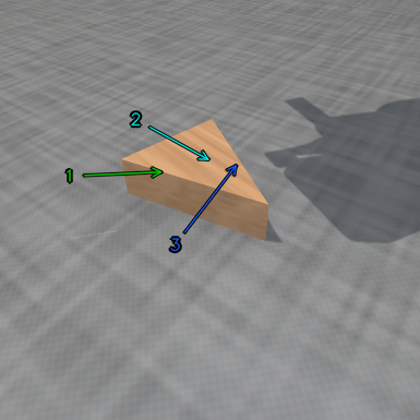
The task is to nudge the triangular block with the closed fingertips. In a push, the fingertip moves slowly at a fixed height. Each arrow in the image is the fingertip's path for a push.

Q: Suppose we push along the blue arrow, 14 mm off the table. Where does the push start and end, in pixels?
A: From (184, 232) to (236, 165)

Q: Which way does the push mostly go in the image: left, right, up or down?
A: up

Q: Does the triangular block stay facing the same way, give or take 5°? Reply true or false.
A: false
